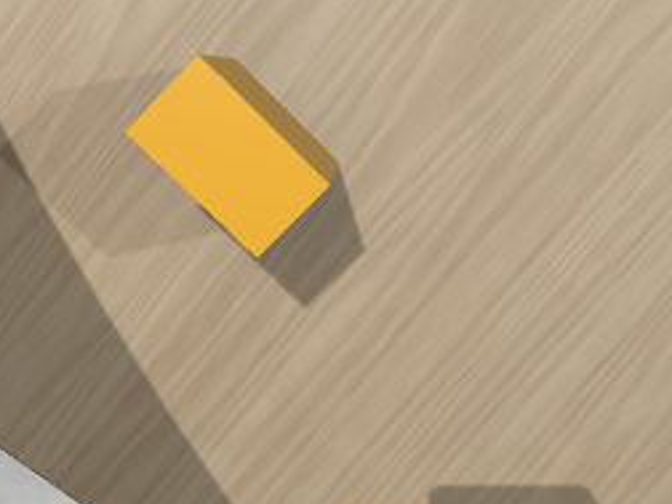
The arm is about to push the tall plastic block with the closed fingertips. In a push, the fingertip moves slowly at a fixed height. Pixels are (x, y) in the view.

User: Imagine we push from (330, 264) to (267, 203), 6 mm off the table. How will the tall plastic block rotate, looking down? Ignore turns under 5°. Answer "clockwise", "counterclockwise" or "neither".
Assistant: clockwise
